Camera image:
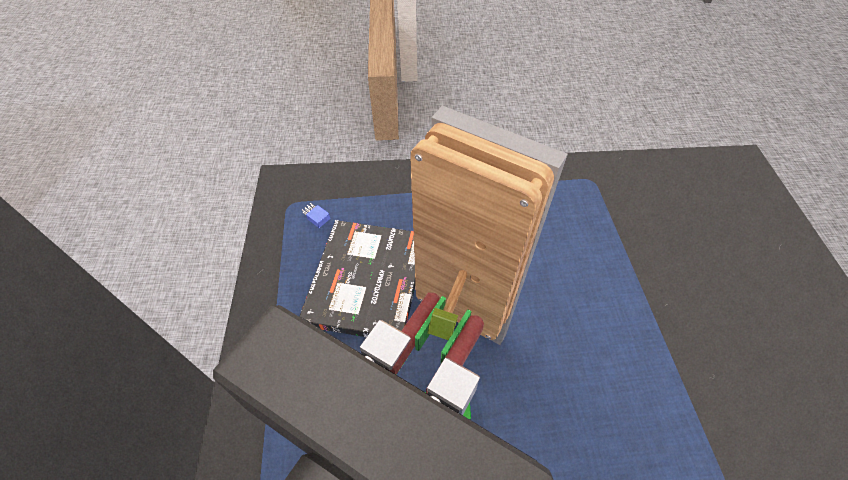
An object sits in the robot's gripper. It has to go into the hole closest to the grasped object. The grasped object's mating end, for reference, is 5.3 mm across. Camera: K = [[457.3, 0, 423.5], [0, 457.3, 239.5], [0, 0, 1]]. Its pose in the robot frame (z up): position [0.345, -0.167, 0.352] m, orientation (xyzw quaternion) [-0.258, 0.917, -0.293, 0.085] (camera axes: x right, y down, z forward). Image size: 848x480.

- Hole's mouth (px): (474, 279)
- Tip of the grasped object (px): (462, 274)
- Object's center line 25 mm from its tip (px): (454, 294)
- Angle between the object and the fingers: 31°
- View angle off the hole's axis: 61°
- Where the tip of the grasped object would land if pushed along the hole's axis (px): (464, 272)
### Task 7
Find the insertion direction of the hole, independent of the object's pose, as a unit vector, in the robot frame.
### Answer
[0.00, -1.00, 0.00]
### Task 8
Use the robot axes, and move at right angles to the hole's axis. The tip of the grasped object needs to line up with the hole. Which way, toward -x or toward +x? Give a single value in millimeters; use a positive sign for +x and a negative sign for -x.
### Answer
-7.4
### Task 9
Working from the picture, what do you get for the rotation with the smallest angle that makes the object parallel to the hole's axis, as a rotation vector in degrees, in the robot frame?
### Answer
[-30, 0, -13]
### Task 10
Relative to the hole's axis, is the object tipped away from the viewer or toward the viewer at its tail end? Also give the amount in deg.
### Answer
32° toward
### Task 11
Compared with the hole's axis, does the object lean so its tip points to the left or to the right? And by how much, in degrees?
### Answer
6° left
